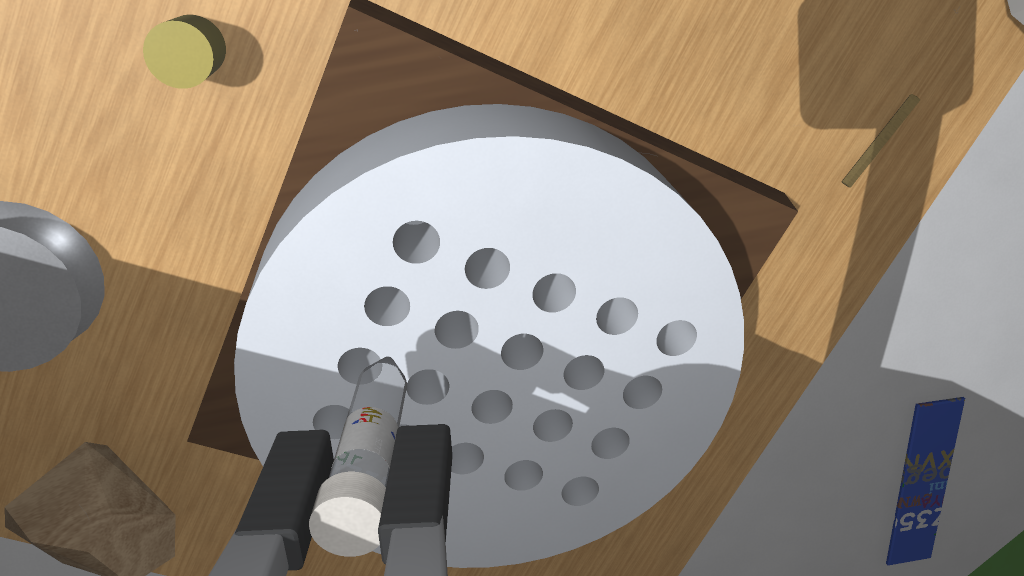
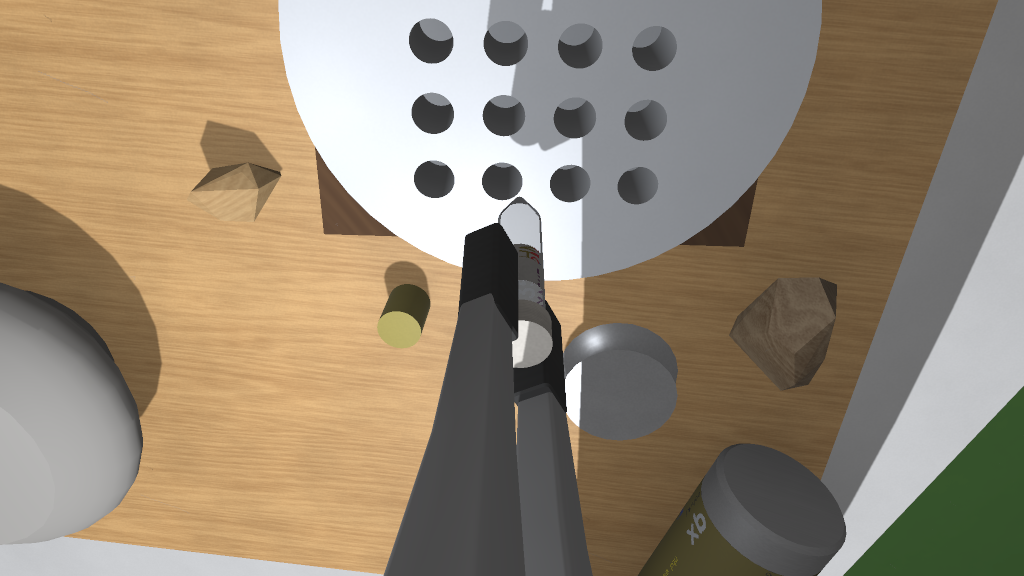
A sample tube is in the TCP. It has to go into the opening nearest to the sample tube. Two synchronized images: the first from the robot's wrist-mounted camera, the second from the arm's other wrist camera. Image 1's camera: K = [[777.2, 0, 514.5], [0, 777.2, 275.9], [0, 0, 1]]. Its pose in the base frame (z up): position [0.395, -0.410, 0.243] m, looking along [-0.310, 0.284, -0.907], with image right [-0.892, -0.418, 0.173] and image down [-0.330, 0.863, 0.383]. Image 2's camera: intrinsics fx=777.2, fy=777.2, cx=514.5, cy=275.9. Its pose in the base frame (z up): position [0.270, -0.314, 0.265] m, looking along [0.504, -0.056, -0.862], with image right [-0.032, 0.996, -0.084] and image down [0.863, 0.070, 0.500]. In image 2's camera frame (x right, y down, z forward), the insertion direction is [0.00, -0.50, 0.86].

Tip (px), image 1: [388, 361]
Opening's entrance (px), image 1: [387, 306]
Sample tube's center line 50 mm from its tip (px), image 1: [354, 500]
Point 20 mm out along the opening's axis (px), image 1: [386, 347]
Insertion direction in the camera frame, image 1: [-0.14, -0.45, 0.88]
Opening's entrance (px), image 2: [502, 181]
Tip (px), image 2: [519, 201]
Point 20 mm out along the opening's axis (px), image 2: [500, 211]
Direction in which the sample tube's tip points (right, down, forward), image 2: [0.00, -0.61, 0.79]
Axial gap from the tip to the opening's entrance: 17.9 mm
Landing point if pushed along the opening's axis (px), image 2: [519, 175]
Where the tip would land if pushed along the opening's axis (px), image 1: [388, 324]

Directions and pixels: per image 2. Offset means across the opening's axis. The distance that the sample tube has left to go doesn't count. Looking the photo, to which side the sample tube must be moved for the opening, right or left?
Left

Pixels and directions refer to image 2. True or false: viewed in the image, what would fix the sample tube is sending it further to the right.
False

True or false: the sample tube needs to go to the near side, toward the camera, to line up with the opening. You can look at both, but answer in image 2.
False

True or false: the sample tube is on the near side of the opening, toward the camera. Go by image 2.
True

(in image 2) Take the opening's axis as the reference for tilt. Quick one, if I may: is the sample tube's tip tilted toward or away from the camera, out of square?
Toward

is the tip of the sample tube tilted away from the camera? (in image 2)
no
